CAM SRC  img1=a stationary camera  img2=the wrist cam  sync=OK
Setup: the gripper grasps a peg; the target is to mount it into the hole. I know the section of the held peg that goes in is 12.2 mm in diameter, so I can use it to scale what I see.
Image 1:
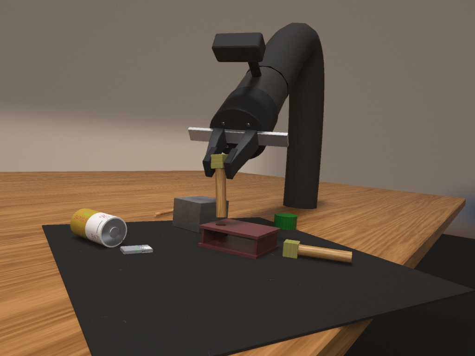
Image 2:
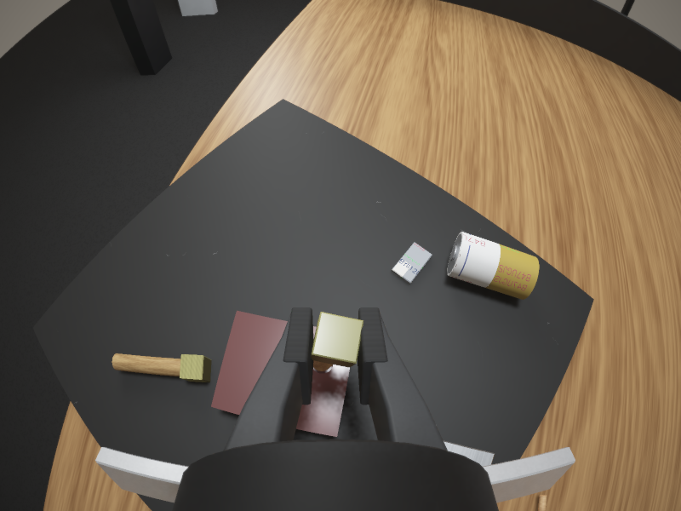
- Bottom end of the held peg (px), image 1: (221, 216)
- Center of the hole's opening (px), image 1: (220, 224)
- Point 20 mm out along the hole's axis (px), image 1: (222, 208)
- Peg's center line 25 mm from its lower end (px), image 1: (221, 195)
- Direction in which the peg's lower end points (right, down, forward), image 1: [0.02, 1.00, -0.01]
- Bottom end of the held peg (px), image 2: (321, 360)
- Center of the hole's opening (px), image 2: (322, 362)
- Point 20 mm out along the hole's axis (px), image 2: (320, 357)
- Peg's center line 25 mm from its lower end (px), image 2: (325, 354)
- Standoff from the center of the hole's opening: 9.5 mm
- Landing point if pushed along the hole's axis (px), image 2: (322, 363)
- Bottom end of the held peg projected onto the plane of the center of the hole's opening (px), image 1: (220, 224)

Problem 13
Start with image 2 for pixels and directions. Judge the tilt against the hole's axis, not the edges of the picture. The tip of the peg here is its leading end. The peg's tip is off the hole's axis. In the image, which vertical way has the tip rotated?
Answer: Up

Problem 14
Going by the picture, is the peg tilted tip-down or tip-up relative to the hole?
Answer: tip-up

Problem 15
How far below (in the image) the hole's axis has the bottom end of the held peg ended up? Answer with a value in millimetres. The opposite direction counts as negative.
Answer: +0.1

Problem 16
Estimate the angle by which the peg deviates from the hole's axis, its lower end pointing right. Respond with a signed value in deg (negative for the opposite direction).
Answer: -6.8
